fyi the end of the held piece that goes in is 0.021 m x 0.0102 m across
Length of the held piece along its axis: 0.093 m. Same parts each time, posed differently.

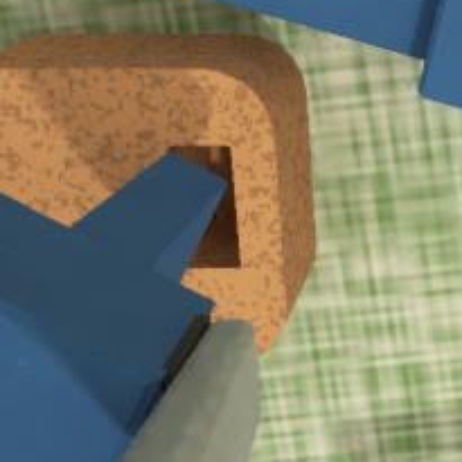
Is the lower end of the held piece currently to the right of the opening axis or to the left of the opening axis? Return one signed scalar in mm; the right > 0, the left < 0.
-1.1

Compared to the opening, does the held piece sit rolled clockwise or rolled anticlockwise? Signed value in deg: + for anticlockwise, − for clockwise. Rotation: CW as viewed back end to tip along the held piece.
-29

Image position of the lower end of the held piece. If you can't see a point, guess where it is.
(170,225)

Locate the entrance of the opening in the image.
(204,208)

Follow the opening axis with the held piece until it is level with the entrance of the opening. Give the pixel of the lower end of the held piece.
(197,193)

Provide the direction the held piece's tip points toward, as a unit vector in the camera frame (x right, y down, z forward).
[-0.02, -0.33, 0.94]

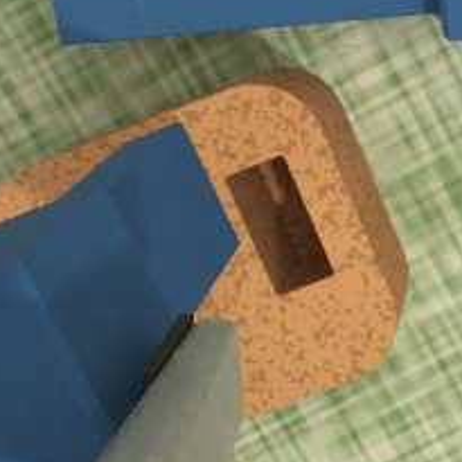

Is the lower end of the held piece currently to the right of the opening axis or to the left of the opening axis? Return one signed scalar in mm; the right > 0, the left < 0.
-13.0

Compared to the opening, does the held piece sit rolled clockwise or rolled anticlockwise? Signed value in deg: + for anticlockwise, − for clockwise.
0

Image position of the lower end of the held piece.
(182,195)

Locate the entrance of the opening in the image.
(280,226)

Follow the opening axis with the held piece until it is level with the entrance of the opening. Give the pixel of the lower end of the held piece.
(197,183)

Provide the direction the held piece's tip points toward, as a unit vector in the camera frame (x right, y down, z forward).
[0.00, -0.39, 0.92]
